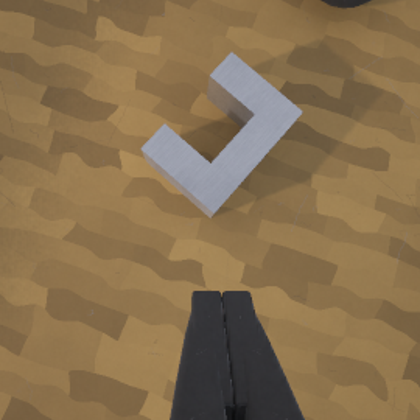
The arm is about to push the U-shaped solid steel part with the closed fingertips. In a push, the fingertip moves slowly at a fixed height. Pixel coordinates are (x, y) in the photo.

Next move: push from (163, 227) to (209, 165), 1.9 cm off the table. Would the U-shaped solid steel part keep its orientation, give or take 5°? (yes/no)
yes
